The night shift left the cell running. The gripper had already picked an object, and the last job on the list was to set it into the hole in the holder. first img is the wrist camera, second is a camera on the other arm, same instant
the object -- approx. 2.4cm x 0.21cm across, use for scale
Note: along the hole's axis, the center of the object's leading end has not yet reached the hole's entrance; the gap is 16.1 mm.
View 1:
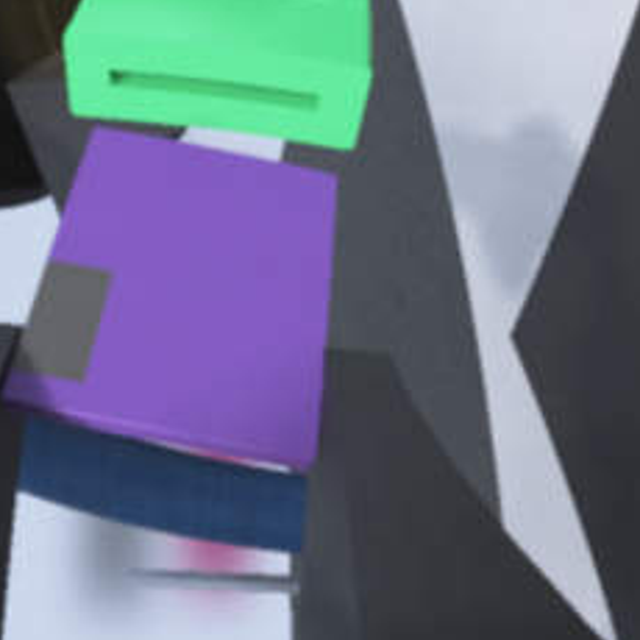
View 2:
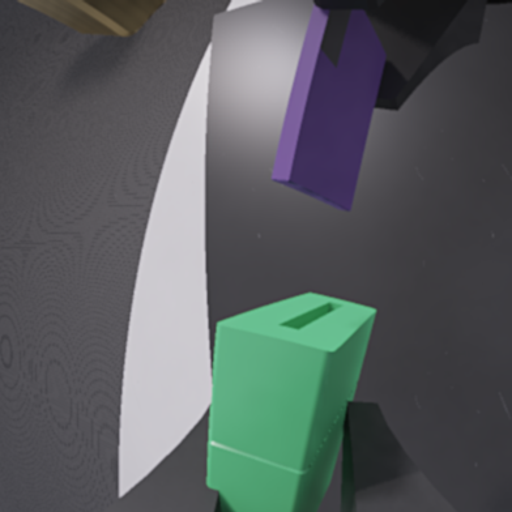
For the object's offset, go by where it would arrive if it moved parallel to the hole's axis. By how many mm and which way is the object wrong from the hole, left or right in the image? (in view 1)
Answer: 1.7 mm right

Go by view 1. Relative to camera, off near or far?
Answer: Near

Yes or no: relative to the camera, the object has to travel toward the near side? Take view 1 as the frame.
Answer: No

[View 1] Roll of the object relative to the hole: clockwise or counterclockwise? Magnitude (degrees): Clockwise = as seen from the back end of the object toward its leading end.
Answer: 5° clockwise

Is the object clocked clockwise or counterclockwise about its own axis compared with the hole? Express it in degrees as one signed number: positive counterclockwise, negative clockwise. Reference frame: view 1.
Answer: -5

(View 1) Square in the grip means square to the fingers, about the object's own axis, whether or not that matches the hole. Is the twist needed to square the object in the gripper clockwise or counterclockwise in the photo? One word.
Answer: counterclockwise

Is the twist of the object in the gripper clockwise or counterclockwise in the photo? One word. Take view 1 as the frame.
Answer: clockwise
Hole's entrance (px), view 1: (213, 88)
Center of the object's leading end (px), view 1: (214, 154)
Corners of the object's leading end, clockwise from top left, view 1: (95, 125), (336, 174), (331, 188), (94, 140)
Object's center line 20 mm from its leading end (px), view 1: (182, 311)
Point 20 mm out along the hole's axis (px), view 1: (186, 204)
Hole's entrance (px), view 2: (317, 312)
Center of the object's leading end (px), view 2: (318, 198)
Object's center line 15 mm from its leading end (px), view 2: (339, 104)
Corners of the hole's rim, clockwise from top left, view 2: (277, 324), (330, 301), (343, 305), (298, 329)
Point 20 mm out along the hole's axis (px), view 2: (347, 173)
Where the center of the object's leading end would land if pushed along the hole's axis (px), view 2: (297, 305)
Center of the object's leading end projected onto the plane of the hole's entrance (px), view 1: (234, 65)
